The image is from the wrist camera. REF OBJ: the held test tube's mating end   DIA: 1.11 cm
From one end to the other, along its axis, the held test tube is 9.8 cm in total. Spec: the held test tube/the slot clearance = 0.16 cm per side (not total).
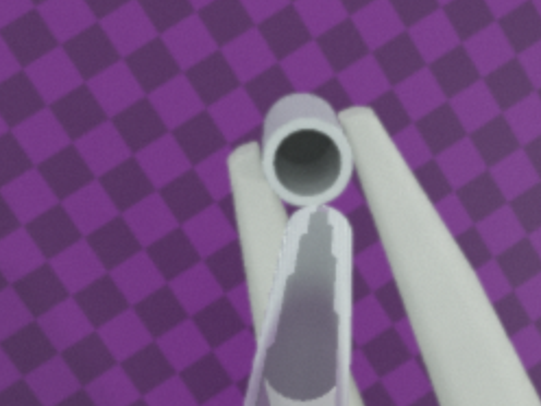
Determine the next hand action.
Swing the held test tube's rear end 4 degrees to the right and 3 degrees toward the top of the picture, pivoting on its tip. Move the held test tube 2.8 mm toward the top of the picture. Then push it straight in.
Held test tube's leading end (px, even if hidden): (317, 236)
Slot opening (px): (307, 162)
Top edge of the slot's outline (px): (307, 128)
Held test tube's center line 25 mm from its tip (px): (311, 285)
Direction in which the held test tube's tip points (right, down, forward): [0.05, -0.21, 0.98]
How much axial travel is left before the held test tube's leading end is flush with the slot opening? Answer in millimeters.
Hard to tell when looking along the axis: probably 51 to 77 mm. A side view would help.
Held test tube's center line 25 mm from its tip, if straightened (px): (324, 275)
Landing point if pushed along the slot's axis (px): (307, 176)
